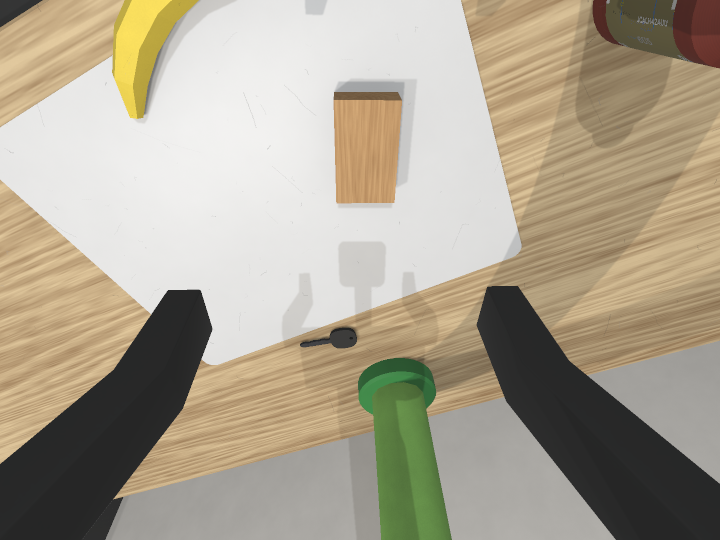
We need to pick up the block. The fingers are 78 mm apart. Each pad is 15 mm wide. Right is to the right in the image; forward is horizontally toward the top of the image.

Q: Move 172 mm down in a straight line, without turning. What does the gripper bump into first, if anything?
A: Nothing
